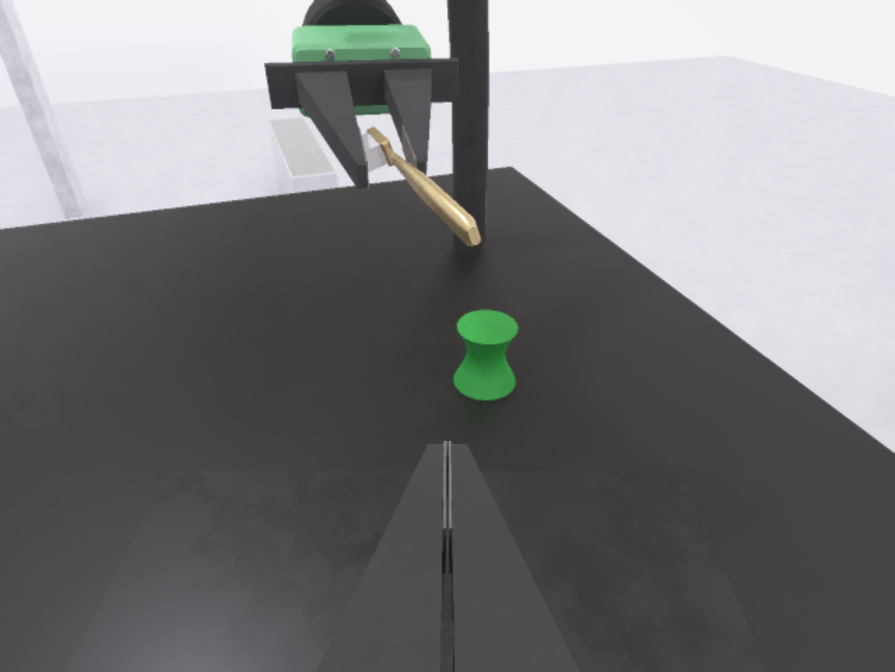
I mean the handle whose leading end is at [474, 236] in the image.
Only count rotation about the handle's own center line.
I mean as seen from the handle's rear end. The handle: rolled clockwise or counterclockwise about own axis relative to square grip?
Clockwise
